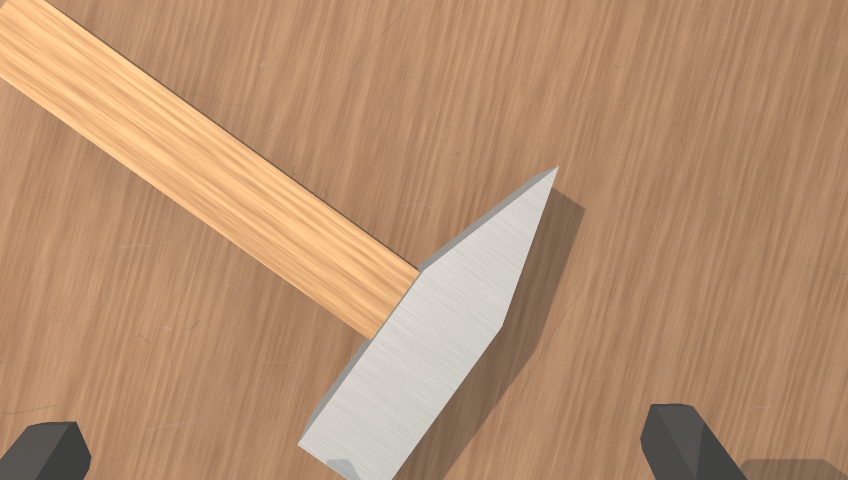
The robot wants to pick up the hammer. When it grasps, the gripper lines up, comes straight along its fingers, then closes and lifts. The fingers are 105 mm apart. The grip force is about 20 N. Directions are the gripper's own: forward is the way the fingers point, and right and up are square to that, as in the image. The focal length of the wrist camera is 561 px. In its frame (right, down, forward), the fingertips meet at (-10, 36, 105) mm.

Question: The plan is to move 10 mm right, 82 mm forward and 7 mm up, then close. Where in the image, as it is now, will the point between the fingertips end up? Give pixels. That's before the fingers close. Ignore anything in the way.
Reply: (410, 200)

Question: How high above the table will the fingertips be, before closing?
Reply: 36 mm

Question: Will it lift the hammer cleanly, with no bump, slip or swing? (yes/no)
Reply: no
